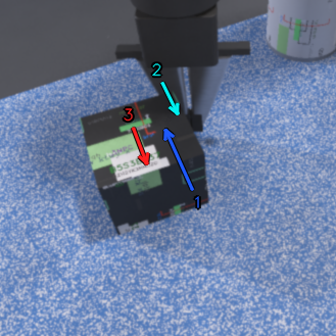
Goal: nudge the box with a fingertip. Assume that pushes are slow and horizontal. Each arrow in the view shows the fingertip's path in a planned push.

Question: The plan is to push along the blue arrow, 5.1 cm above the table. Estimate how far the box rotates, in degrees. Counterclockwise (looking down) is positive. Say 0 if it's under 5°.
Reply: 25
